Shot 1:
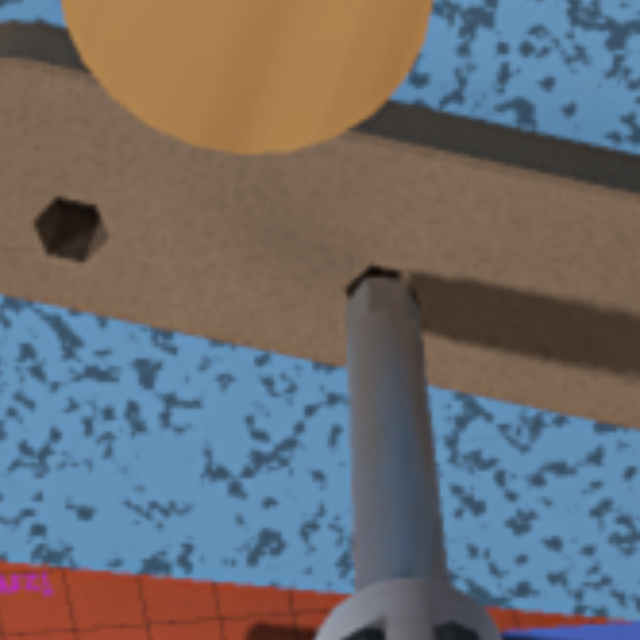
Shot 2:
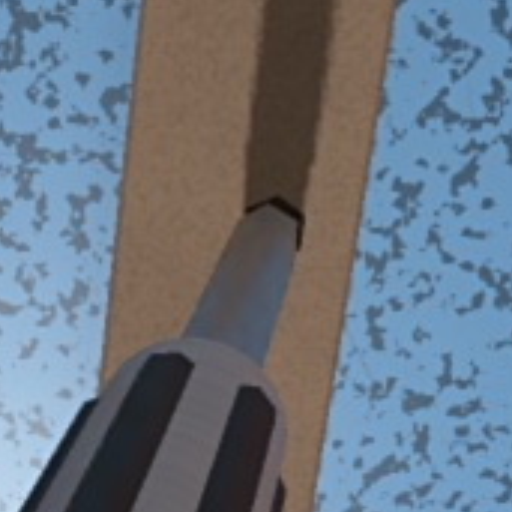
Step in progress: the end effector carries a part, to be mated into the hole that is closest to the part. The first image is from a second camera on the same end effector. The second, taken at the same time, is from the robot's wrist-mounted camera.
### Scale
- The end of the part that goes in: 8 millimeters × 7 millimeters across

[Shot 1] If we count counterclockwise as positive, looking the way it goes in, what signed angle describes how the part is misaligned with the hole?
7°
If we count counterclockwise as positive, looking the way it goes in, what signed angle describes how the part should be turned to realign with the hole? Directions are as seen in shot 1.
-7°
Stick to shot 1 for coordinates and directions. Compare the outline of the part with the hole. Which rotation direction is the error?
Counterclockwise
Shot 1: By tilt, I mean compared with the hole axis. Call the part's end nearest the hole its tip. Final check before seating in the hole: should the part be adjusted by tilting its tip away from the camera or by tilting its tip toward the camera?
It should be adjusted by tilting its tip 7° toward the camera.
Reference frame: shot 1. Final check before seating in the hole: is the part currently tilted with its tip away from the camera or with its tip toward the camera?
It is tilted with its tip 7° away from the camera.
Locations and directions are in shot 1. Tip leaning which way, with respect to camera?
Away from the camera.
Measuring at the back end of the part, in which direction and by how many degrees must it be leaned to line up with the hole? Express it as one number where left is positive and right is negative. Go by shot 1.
+4°
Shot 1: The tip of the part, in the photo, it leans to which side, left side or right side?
left
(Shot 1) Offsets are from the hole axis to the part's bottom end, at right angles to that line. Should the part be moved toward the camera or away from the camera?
away from the camera
